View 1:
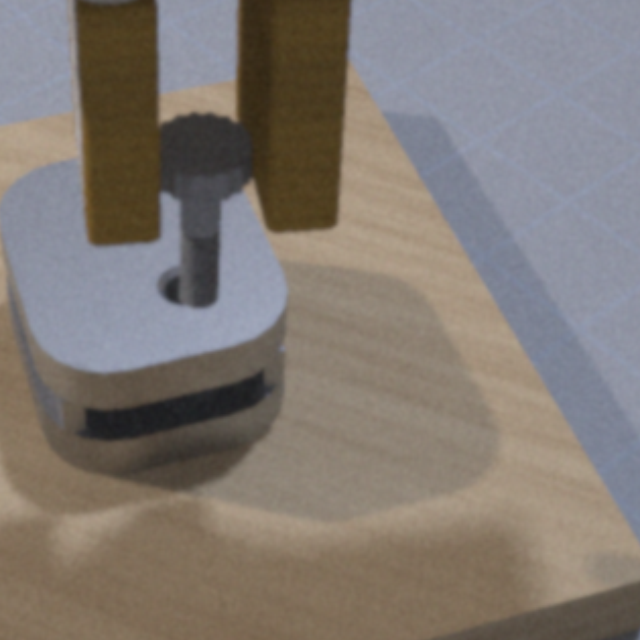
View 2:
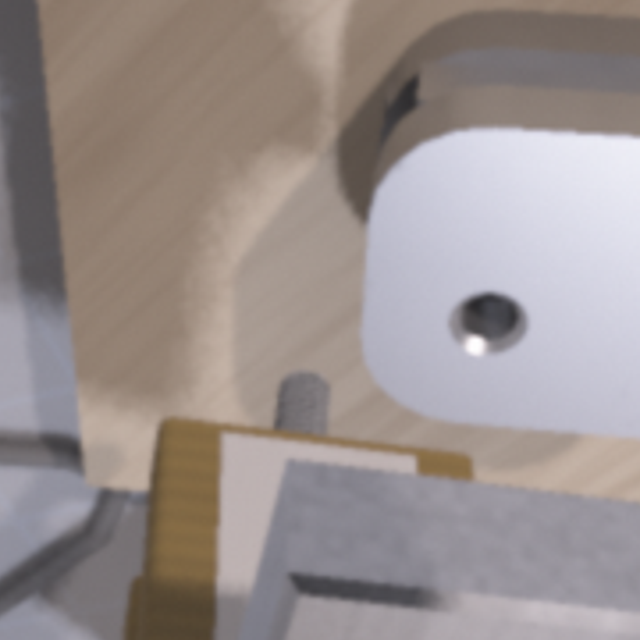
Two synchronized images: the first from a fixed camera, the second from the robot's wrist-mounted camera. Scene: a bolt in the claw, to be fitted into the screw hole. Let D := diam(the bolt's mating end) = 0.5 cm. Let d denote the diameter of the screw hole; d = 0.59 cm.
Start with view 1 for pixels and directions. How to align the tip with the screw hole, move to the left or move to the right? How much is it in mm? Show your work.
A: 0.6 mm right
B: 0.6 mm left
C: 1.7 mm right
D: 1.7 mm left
Tip at (199, 296), screw hole at (185, 285)
Gap along the axis ≈ 15.5 mm
Pushed straight in, it lands at (200, 379)
Its miss has a component of 13.0 px to the right
Scale that way ≈ 7.53 px/mm
Offset = 13.0 / 7.53 = 1.7 mm
Final answer: D
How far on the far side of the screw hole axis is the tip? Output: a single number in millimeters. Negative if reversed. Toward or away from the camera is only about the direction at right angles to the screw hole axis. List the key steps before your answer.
View 1: tip at (199, 296), screw hole at (185, 285)
View 2: tip at (305, 388), screw hole at (488, 323)
Let g be the gap along the axis, d the offset away from view 1's camera, and s the offset to the right in view 1
s ≈ 1.7 mm
In view 1 it looks -1.4 mm out along the axis: 0.7 g + 0.72 d = -1.4
In view 2 it looks -16.5 mm across the axis (right is positive): 0.94 d - 0.34 s = -16.5
Solving: g = 15.4 mm, d = -16.9 mm
Final answer: -16.9
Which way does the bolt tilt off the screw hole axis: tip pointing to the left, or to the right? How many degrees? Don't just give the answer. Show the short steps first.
Tip at (199, 296)
20 mm back along its center line: (201, 171)
If it were straight, that would be at (197, 175)
The difference has a component of 4.1 px to the right
At about 8.7 px/mm, that's 4.1 / 8.7 = 0.5 mm
Its rear end leans asin(0.5 / 20) = 1° that way, so its tip points to the left
Final answer: 1 deg left
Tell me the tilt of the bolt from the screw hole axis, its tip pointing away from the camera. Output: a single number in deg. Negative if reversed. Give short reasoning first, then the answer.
If it were straight, the bolt would be seen about 44° from end-on
It's seen about 46° from end-on
Its rear end leans 46 - 44 = 2° further from the camera, so its tip points nearer to the camera
Final answer: -2
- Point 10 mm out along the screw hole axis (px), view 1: (184, 232)
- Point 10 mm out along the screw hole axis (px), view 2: (485, 389)
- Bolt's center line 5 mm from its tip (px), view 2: (300, 426)
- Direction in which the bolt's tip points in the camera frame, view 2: [0.11, -0.75, 0.65]
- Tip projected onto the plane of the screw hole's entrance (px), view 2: (321, 286)
